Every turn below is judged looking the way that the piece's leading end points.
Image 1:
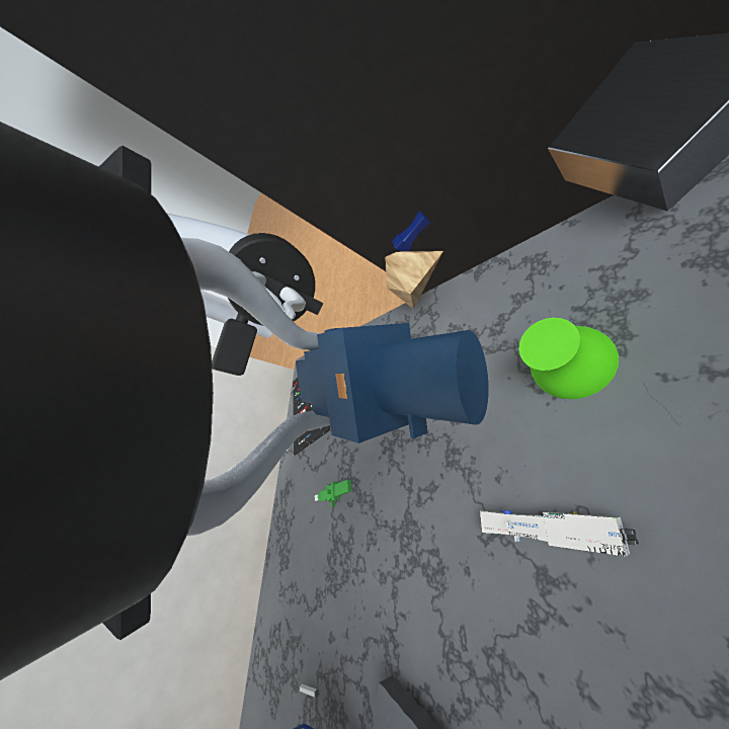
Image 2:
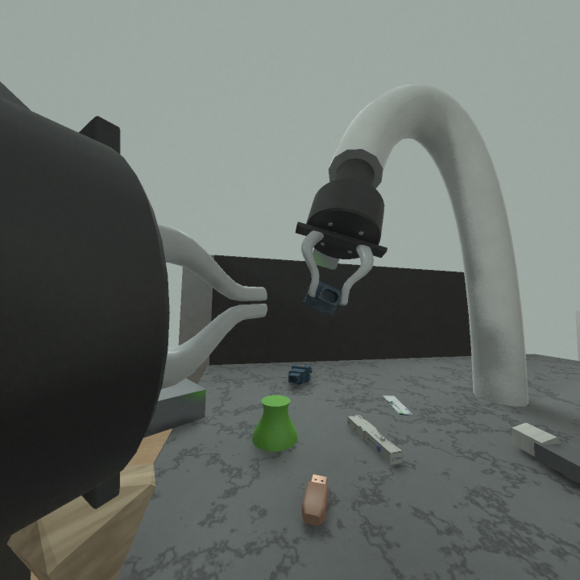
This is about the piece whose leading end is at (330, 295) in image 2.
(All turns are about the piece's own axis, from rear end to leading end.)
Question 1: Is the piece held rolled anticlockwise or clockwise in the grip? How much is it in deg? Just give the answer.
anticlockwise, 9 deg
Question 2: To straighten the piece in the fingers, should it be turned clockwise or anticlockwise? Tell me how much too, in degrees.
clockwise, 9 deg
